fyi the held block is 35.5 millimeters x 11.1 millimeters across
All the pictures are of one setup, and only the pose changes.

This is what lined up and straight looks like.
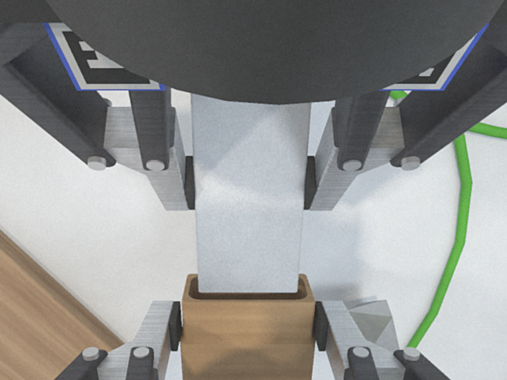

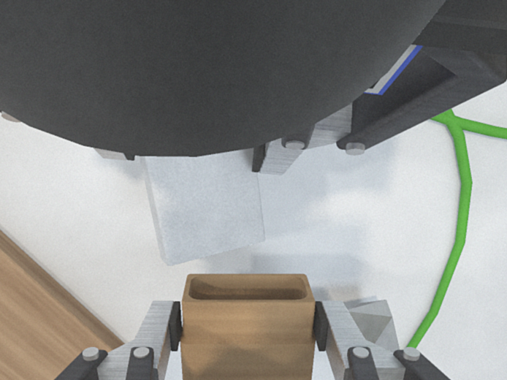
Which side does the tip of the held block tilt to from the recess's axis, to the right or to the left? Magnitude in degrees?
Right, 8 deg
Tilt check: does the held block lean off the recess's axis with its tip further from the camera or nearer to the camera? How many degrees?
Nearer, 6 deg
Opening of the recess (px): [247, 286]
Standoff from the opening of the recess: 17 mm

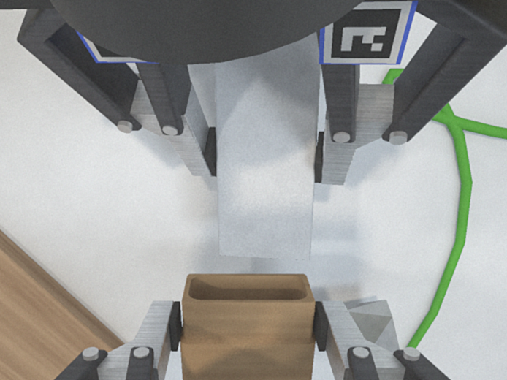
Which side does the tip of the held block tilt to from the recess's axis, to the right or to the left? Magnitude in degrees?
Right, 1 deg
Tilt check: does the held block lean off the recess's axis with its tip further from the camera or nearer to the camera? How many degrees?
Nearer, 6 deg
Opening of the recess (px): [247, 286]
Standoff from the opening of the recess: 7 mm

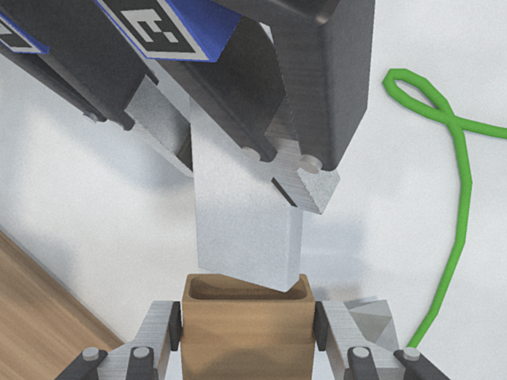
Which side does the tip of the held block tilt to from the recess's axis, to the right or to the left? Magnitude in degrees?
Right, 1 deg
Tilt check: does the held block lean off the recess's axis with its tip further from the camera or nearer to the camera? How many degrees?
0 deg
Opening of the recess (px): [247, 286]
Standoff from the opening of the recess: 8 mm

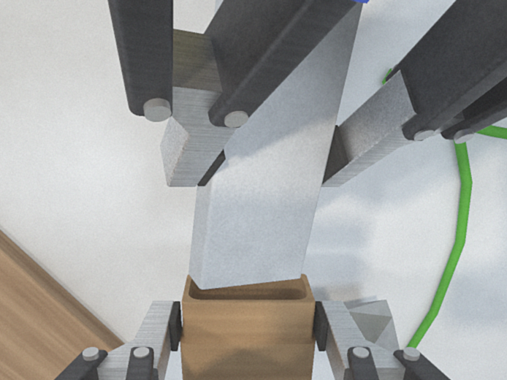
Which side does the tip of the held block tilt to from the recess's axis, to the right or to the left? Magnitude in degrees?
Left, 8 deg
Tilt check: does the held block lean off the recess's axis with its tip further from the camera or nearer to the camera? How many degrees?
0 deg
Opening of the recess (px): [247, 286]
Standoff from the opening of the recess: 14 mm

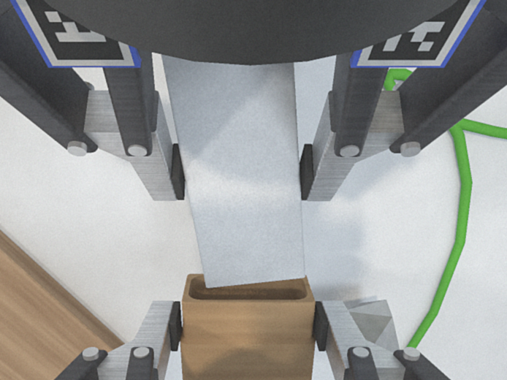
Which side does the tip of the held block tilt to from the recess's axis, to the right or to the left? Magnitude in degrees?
Right, 7 deg
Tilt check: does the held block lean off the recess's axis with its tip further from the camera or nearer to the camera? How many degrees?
Further, 4 deg
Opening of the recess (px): [247, 286]
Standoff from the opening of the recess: 5 mm

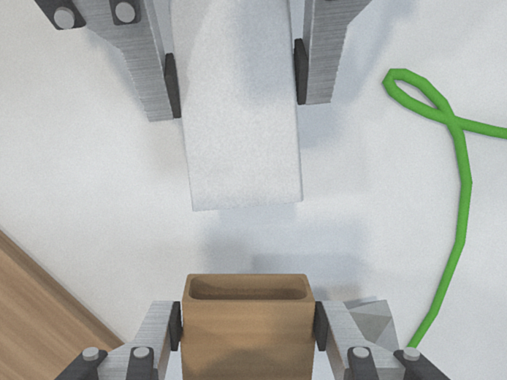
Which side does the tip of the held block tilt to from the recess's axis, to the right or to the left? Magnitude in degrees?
Right, 6 deg
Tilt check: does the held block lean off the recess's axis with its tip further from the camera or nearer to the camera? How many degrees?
Nearer, 15 deg
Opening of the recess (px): [247, 286]
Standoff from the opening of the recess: 33 mm

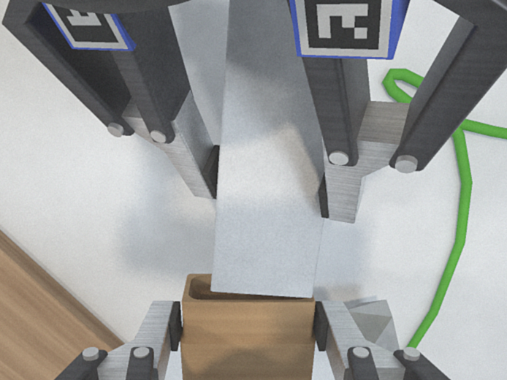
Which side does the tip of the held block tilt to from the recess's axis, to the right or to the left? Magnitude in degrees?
Left, 4 deg
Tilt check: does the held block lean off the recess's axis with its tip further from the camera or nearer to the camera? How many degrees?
Nearer, 6 deg
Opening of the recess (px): [247, 286]
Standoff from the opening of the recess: 2 mm
